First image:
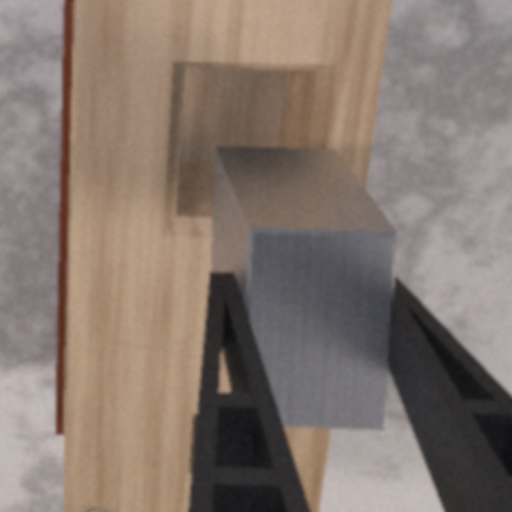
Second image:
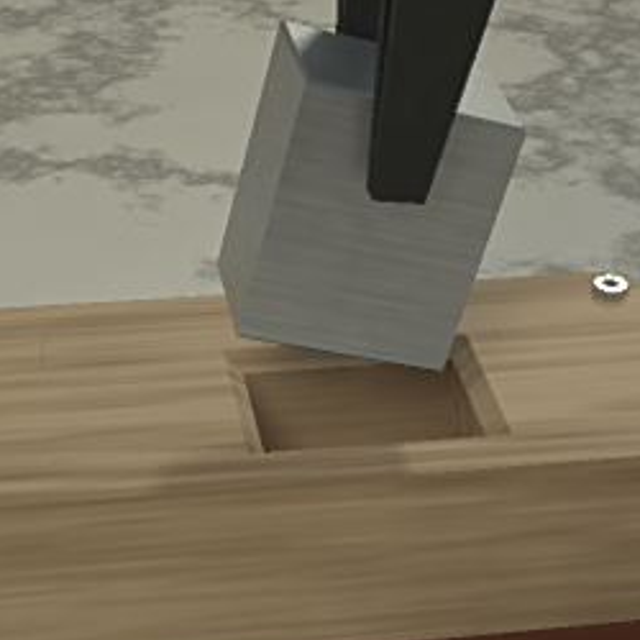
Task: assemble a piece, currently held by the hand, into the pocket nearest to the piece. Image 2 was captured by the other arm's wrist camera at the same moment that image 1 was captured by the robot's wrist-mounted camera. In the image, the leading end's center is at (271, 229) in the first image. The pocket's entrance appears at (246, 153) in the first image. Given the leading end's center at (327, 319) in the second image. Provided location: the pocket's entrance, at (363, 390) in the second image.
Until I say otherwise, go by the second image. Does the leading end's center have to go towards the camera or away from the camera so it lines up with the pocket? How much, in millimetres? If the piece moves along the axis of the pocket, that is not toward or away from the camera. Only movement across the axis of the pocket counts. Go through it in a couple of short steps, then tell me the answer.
The second image: leading end at (327, 319), pocket at (363, 390)
The first image: leading end at (271, 229), pocket at (246, 153)
Let g be the gap along the axis, d the offset away from the second image's camera, and s the offset to the right in the second image
s ≈ -4.1 mm
In the second image it looks 7.3 mm out along the axis: 0.86 g + 0.52 d + 0.01 s = 7.3
In the first image it looks 0.6 mm across the axis (right is positive): -0.88 d + 0.47 s = 0.6
Solving: g = 10.3 mm, d = -2.9 mm
Answer: 2.9 mm away
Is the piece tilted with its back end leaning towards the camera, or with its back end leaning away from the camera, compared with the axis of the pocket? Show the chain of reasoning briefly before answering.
If it were straight, the piece would be seen about 61° from end-on
It's seen about 65° from end-on
Its back end leans 65 - 61 = 4° away from the camera, so its leading end points towards the camera
Answer: away
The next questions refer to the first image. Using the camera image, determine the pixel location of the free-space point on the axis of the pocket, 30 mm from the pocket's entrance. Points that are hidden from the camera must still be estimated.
(287, 306)
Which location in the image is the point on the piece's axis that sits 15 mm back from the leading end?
(295, 280)
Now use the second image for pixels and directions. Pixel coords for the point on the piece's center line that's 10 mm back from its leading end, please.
(353, 233)
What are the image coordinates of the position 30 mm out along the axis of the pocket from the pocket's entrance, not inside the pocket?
(372, 130)
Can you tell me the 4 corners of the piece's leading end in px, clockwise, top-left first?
(215, 266), (410, 302), (441, 373), (235, 338)
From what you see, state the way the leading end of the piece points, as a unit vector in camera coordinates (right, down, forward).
[-0.29, 0.76, 0.58]
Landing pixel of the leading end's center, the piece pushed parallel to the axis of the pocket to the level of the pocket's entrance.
(325, 403)
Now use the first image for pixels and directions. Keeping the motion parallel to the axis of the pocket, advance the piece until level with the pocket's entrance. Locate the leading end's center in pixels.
(258, 182)
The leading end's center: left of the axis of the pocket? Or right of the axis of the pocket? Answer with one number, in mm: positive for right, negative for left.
0.6
